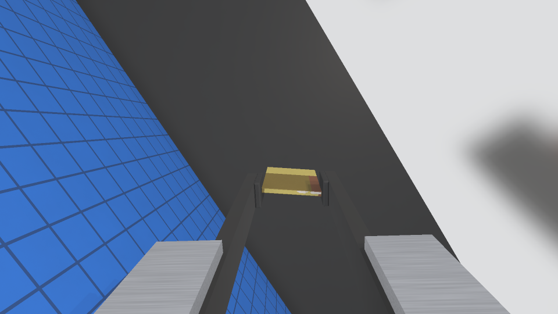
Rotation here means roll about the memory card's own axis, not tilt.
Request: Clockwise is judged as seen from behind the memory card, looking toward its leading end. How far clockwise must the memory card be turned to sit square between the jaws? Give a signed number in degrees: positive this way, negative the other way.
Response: -6
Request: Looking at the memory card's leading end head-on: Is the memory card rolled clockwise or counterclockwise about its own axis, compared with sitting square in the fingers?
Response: counterclockwise
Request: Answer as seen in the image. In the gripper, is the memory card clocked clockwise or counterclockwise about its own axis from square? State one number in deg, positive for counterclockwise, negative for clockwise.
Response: -6
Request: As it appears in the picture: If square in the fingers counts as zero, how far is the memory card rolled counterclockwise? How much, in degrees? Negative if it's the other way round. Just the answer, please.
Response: -6
